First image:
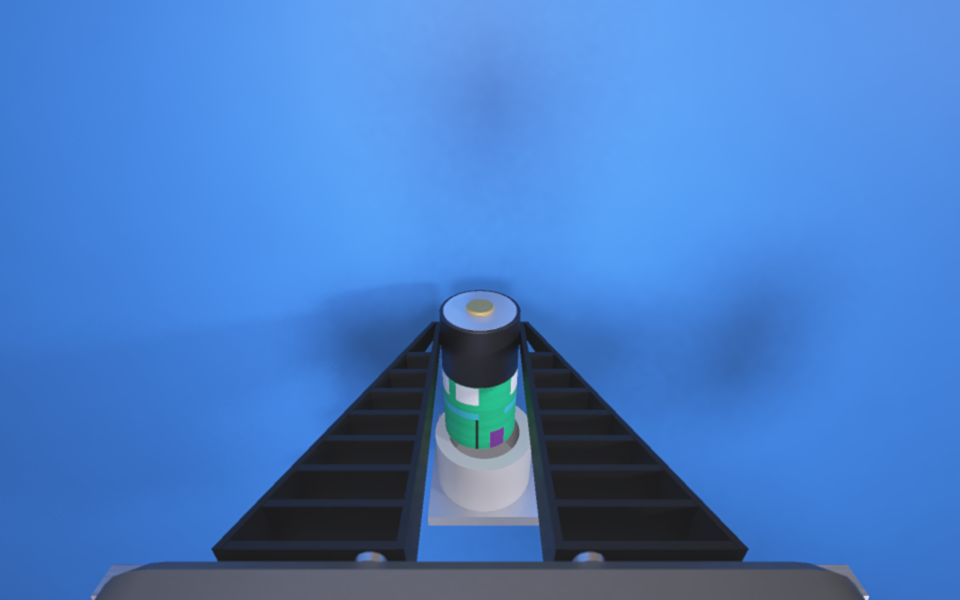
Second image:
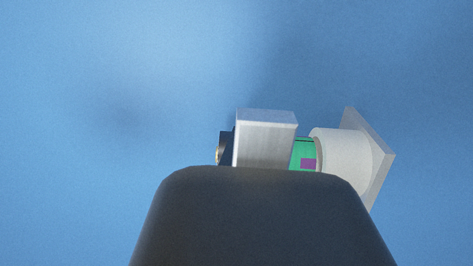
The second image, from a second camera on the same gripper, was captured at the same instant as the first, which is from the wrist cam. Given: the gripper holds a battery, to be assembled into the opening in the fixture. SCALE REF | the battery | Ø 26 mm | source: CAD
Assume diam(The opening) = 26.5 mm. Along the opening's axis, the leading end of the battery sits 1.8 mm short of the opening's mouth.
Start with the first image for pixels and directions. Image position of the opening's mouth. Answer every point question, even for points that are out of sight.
(484, 430)

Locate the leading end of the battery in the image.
(480, 422)

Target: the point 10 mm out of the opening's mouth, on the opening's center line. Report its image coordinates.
(484, 410)

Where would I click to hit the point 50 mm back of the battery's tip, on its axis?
(480, 309)

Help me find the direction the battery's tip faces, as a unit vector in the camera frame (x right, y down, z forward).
[0.00, 0.86, 0.51]

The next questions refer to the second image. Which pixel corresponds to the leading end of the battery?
(308, 160)

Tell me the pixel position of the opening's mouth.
(313, 160)

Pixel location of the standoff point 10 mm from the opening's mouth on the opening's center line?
(295, 159)

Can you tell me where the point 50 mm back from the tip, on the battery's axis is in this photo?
(218, 154)

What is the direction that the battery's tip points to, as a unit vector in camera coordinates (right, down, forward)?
[1.00, 0.07, 0.04]

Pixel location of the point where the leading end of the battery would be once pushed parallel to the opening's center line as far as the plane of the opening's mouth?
(312, 160)

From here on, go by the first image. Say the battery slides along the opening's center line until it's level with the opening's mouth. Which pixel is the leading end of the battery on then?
(480, 425)

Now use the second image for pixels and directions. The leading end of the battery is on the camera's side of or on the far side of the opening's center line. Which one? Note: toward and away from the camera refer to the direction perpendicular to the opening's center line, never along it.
far side

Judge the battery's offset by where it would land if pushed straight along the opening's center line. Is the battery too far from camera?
Yes
